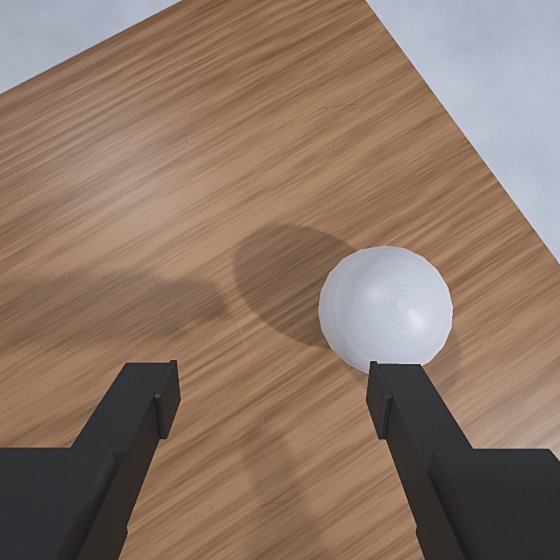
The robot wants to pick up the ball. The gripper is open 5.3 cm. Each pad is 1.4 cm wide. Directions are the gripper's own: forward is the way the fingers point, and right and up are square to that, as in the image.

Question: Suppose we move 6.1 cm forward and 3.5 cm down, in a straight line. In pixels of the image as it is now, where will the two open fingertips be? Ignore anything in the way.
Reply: (217, 362) and (330, 363)

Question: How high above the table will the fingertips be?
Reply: -1.2 cm

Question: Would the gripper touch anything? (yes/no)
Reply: yes

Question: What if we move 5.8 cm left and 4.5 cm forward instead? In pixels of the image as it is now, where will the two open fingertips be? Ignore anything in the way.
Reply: (57, 308) and (193, 309)

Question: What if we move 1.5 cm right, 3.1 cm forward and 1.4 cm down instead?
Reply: (242, 359) and (383, 360)

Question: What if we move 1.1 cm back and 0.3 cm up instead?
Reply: (168, 396) and (378, 397)
